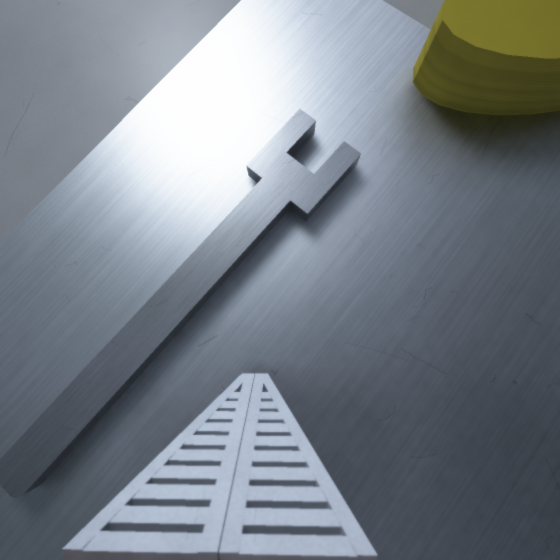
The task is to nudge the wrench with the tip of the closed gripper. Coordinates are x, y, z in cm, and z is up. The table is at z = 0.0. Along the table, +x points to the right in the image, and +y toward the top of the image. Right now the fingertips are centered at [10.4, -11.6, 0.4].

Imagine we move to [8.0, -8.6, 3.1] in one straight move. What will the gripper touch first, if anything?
Nothing
